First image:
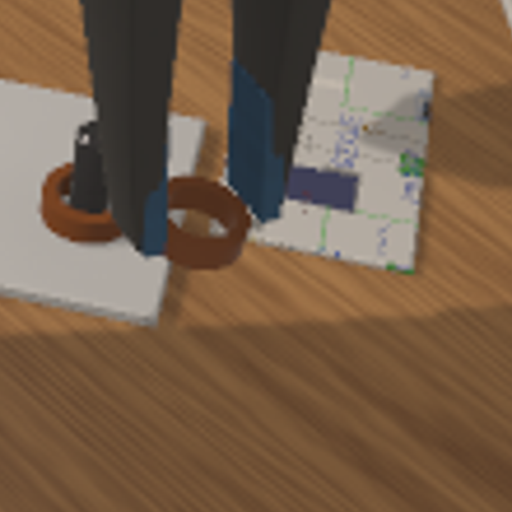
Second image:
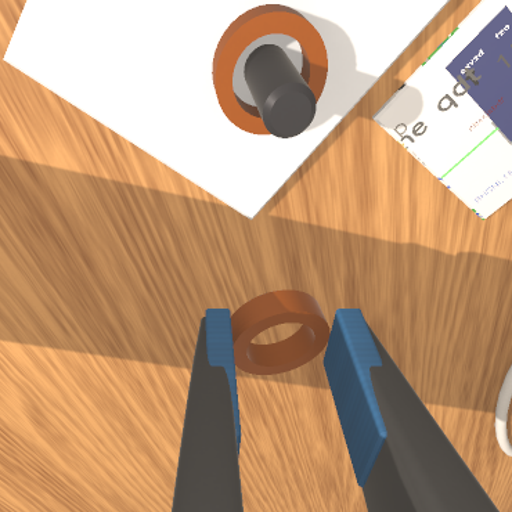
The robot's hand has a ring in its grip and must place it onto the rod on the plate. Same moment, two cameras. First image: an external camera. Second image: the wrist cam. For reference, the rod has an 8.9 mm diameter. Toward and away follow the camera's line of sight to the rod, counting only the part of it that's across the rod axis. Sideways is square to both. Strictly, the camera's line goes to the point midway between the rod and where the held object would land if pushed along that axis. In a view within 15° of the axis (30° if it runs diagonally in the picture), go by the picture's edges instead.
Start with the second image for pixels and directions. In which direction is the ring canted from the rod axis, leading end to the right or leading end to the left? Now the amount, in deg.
3° left

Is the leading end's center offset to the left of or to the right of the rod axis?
left

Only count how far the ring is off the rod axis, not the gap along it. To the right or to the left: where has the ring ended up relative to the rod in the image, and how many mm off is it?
To the left, 15.7 mm

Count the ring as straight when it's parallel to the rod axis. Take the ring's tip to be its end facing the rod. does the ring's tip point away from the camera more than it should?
no

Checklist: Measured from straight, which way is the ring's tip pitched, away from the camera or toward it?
The tip is pitched 7° toward the camera.

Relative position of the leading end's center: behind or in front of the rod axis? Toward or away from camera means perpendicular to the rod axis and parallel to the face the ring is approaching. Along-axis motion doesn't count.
behind

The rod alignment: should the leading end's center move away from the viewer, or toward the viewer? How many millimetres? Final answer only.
40.0 mm toward
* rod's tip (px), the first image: (97, 130)
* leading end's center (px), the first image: (193, 234)
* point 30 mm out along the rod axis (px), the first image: (110, 19)
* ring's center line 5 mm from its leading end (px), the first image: (198, 216)
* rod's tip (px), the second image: (290, 113)
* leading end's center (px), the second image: (272, 323)
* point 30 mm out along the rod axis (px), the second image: (344, 211)
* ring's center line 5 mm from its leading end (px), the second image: (278, 341)
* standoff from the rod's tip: 5.1 mm
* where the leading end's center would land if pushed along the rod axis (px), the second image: (268, 307)
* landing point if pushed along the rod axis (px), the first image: (190, 253)

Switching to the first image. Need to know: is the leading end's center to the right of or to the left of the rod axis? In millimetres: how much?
23.2 mm right

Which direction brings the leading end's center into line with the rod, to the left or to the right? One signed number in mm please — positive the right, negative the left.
-23.2
